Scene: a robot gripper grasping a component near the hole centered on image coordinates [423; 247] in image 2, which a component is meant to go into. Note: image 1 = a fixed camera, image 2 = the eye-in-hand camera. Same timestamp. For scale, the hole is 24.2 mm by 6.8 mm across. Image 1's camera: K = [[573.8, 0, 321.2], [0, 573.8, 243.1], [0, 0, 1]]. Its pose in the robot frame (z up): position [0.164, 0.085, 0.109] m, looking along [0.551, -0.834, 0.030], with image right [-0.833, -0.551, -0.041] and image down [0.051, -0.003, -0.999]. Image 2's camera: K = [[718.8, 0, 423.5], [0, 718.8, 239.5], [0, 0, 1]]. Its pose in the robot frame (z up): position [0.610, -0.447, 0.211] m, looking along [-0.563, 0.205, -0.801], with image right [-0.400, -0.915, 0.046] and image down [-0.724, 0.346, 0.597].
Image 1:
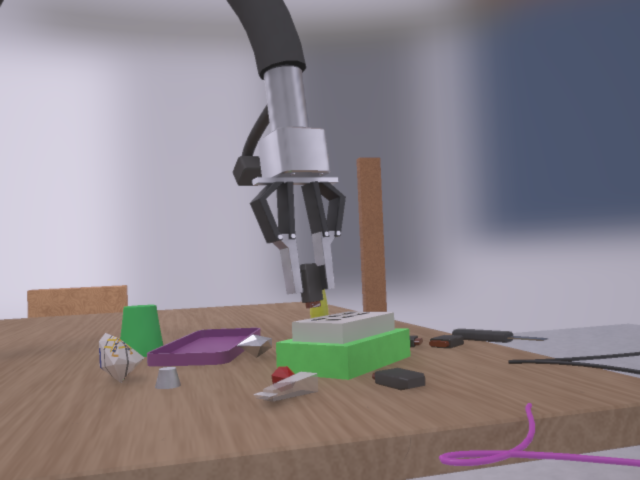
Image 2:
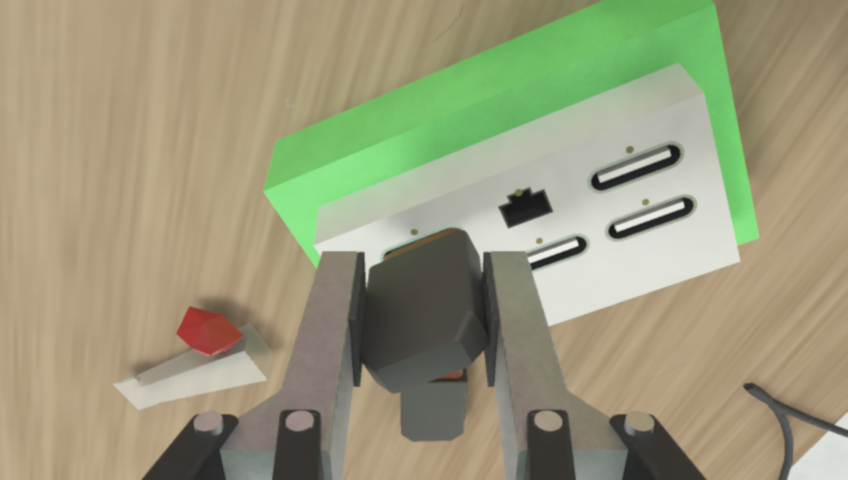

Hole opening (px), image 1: (318, 319)
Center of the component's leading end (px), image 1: (313, 307)
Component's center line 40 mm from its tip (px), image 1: (308, 269)
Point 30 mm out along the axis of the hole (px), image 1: (317, 290)
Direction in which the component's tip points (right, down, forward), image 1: [0.13, 0.99, -0.08]
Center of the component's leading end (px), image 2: (424, 250)
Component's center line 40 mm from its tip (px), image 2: (424, 349)
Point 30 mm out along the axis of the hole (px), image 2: (428, 320)
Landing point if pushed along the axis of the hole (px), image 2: (422, 224)
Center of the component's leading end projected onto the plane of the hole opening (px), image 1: (314, 318)
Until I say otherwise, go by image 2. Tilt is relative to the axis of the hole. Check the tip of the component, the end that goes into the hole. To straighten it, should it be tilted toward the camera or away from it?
Toward the camera
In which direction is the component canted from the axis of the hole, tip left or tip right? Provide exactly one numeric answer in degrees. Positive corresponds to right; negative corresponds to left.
+2
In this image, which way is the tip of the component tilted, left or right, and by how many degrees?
Right, 2 degrees
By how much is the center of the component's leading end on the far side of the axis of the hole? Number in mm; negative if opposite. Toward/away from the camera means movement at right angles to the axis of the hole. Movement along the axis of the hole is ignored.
-8.1
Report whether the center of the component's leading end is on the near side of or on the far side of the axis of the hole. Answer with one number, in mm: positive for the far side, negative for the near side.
-8.1
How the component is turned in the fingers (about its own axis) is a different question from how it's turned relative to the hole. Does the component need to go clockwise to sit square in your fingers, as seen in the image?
Yes
